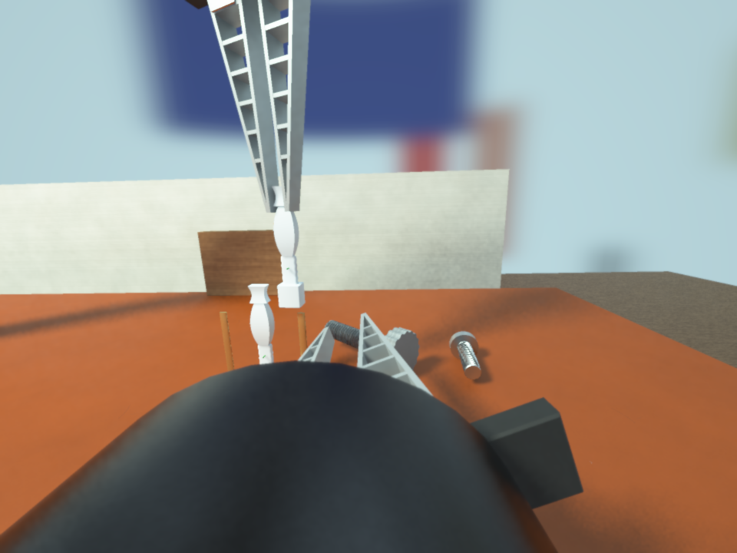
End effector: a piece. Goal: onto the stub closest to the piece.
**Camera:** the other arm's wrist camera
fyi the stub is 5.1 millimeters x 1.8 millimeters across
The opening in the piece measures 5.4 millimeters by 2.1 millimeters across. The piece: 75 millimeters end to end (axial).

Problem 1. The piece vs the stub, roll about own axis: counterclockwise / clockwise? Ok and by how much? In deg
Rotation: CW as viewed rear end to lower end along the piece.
0°
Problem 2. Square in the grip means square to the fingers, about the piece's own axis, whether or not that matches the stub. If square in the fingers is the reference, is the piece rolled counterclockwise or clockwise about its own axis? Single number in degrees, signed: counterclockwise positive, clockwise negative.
17
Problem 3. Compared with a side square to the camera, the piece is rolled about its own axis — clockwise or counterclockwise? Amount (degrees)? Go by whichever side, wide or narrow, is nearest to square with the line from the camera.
clockwise, 21°
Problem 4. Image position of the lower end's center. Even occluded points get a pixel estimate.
(292, 305)
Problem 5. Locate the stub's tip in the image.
(301, 312)
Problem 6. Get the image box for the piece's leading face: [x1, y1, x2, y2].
[278, 302, 305, 308]
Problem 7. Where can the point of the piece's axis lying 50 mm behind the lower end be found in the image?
(286, 228)
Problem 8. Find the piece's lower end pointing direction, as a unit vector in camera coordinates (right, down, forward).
[0.02, 0.98, 0.22]
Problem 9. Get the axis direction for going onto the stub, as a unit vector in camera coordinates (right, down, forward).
[0.02, 0.98, 0.22]
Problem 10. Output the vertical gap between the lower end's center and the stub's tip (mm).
5.7 mm
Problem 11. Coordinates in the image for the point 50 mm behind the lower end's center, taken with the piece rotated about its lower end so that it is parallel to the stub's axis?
(286, 228)
